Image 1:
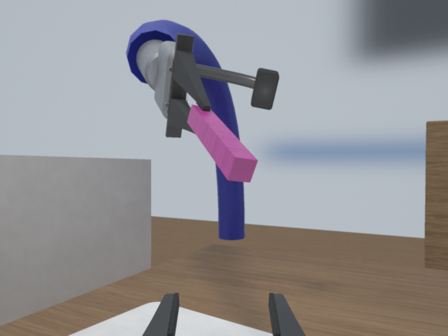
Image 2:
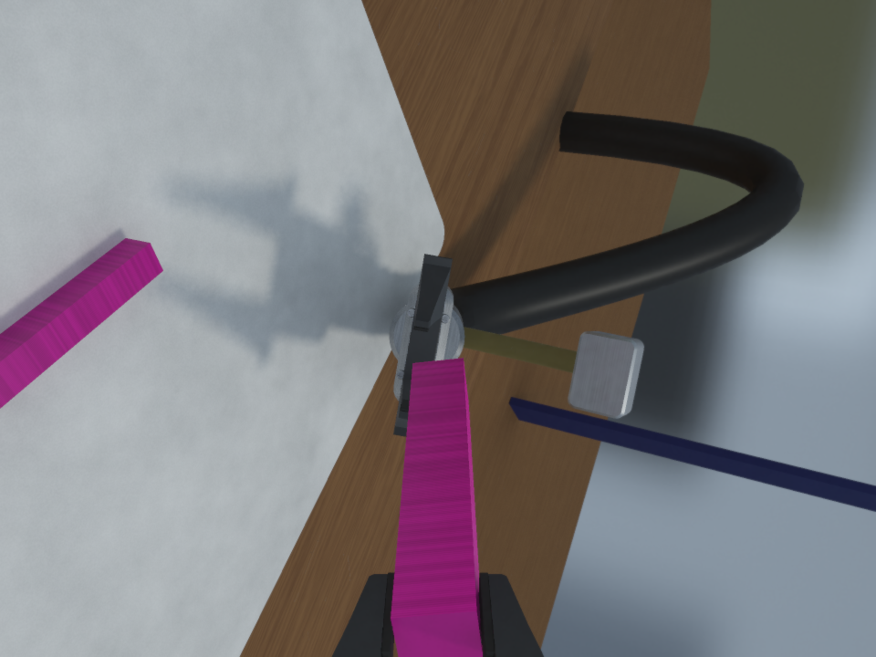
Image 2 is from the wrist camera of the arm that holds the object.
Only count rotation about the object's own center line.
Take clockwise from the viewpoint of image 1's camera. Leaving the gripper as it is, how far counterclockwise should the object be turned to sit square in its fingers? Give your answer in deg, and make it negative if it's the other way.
7

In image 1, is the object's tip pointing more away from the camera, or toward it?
toward
